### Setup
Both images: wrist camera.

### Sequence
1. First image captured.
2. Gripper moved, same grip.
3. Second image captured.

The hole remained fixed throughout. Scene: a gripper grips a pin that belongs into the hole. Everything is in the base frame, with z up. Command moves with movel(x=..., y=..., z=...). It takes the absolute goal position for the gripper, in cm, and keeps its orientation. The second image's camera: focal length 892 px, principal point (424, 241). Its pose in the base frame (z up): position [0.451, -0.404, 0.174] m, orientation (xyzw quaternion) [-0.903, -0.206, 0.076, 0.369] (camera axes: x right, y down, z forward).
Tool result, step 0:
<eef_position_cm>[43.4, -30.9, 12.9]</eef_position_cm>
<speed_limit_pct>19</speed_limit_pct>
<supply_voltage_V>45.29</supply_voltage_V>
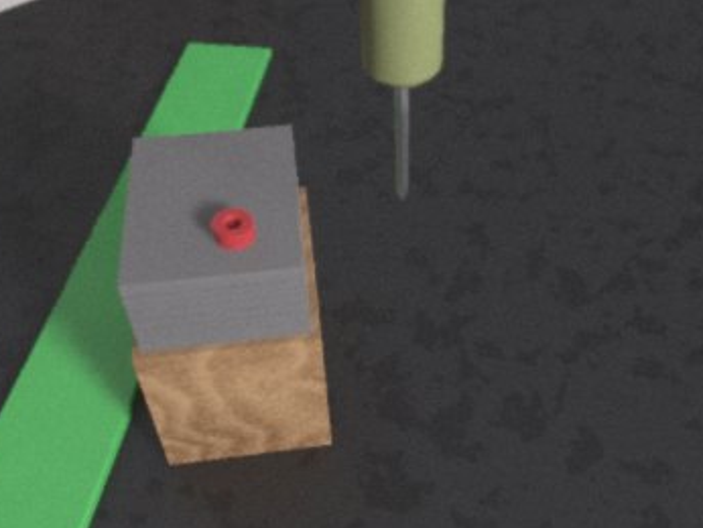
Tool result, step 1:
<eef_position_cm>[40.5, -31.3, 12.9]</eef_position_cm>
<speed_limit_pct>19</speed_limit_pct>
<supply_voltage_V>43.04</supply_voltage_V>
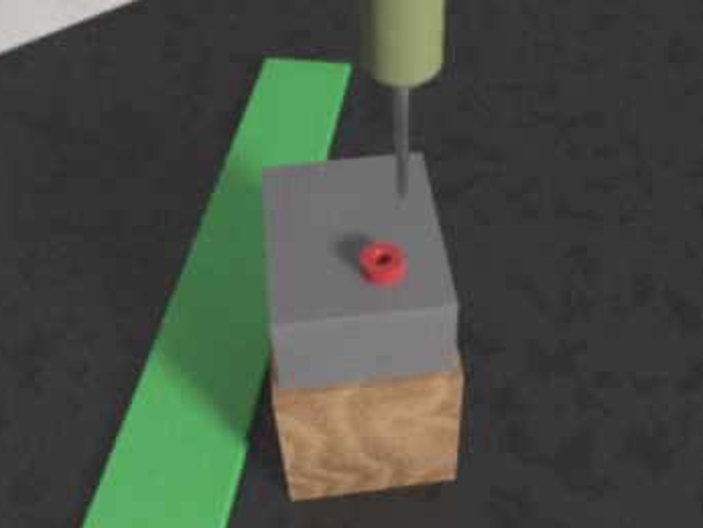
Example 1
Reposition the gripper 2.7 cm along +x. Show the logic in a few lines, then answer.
Now at [40.5, -31.3, 12.9]
Move by [2.7, 0.0, 0.0]
x: 40.5 + 2.7 = 43.2
y: -31.3 + 0.0 = -31.3
z: 12.9 + 0.0 = 12.9
=> movel(x=43.2, y=-31.3, z=12.9)
